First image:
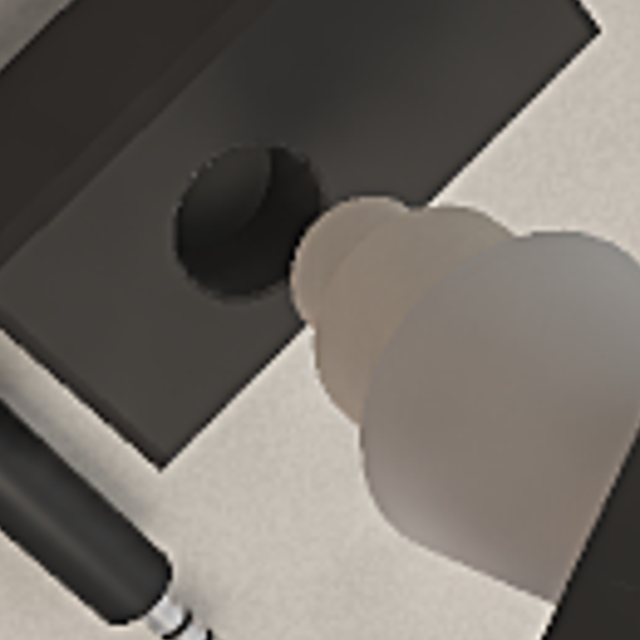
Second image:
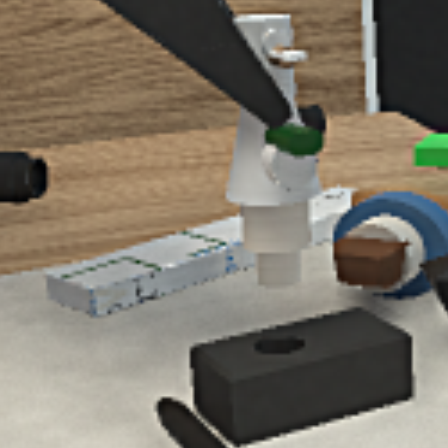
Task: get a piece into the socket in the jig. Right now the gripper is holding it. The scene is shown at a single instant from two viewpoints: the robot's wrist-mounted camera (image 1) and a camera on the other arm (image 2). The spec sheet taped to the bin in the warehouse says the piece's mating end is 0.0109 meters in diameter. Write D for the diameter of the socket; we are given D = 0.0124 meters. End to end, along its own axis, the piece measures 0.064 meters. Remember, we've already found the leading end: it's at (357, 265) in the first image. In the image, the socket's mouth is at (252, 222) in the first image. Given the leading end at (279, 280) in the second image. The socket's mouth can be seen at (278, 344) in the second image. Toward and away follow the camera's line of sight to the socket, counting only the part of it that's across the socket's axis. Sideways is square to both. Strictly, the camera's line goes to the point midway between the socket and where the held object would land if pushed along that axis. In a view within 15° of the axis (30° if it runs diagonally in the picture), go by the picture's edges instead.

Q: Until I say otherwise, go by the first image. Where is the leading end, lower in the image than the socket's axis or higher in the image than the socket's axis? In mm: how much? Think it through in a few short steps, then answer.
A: Leading end at (357, 265), socket at (252, 222)
Gap along the axis ≈ 15.6 mm
Pushed straight in, it lands at (258, 185)
Its miss has a component of 33.2 px toward the top of the picture
Scale that way ≈ 13.22 px/mm
Offset = 33.2 / 13.22 = 2.5 mm
=> 2.5 mm higher

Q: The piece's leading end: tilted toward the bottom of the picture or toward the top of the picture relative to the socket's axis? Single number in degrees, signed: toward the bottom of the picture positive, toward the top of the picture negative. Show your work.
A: Leading end at (357, 265)
30 mm back along its center line: (590, 455)
If it were straight, that would be at (590, 455)
The difference has a component of 0.0 px toward the top of the picture
At about 16.28 px/mm, that's 0.0 / 16.28 = 0.0 mm
Its tail end leans asin(0.0 / 30) = 0° that way
=> 0

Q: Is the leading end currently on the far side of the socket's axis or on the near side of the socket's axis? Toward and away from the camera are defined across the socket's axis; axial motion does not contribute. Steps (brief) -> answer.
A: The first image: leading end at (357, 265), socket at (252, 222)
The second image: leading end at (279, 280), socket at (278, 344)
Let g be the gap along the axis, d the offset away from the first image's camera, and s the offset downward in the first image
s ≈ -2.5 mm
In the first image it looks 7.4 mm out along the axis: 0.57 g + 0.82 d + 0.01 s = 7.4
In the second image it looks 15.5 mm out along the axis: 0.93 g - 0.31 d - 0.19 s = 15.5
Solving: g = 15.6 mm, d = -1.8 mm
=> near side
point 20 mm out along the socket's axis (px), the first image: (379, 330)
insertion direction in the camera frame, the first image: [-0.57, -0.45, 0.69]
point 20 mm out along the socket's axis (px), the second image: (273, 266)
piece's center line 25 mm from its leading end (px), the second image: (273, 180)
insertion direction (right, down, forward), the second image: [0.07, 0.93, 0.36]
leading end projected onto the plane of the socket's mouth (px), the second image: (283, 340)

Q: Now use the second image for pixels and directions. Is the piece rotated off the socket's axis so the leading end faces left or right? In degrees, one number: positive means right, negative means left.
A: 0
